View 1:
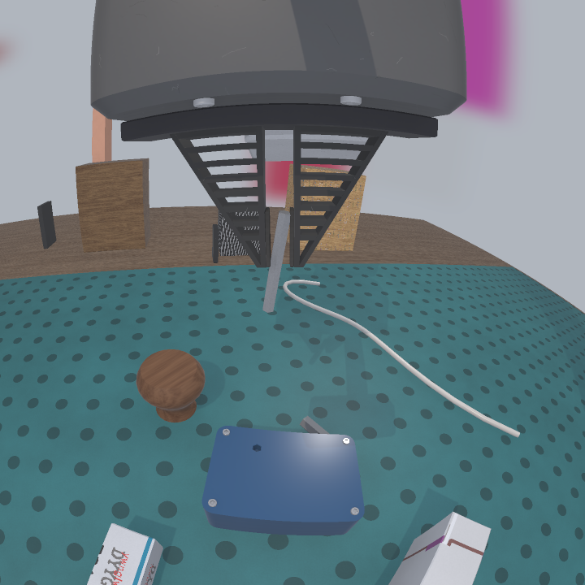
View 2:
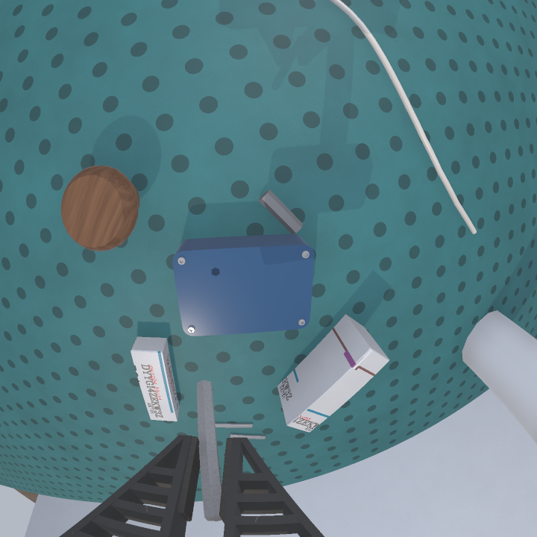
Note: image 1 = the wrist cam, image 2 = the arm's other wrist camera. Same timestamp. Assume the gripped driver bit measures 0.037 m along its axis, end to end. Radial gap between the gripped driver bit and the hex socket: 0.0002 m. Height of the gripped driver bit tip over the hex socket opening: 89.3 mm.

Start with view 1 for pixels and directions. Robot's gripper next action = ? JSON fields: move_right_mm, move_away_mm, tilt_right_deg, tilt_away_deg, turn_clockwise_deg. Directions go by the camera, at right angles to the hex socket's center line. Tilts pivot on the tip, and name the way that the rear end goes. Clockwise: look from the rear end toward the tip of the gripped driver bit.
{"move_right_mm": 0.0, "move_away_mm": -2.4, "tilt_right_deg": -4, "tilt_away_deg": 4, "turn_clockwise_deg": 2}
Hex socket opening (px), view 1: [256, 447]
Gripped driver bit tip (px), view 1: [267, 309]
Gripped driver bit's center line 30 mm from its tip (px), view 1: [281, 234]
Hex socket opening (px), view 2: [215, 271]
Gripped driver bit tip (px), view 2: [204, 384]
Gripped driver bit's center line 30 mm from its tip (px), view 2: [212, 487]
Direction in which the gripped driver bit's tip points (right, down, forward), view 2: [-0.18, -0.44, 0.88]
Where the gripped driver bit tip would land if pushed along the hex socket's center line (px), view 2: [214, 268]
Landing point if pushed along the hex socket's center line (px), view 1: [257, 444]

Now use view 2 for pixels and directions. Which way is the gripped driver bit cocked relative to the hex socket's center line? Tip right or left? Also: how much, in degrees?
Left, 4.6°

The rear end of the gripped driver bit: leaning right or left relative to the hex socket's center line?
Right
